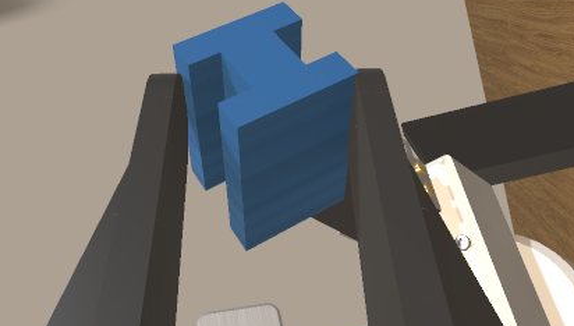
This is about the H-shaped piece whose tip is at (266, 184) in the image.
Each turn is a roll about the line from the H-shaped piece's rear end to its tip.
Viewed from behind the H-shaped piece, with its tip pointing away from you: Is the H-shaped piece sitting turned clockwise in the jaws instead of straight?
No

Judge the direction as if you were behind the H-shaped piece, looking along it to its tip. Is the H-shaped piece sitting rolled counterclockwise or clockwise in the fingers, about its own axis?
Counterclockwise

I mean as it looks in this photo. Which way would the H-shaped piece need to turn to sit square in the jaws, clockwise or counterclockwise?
Clockwise

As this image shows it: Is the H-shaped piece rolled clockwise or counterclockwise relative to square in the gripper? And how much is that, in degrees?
Counterclockwise, 30 degrees

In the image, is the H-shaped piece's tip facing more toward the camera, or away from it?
Away
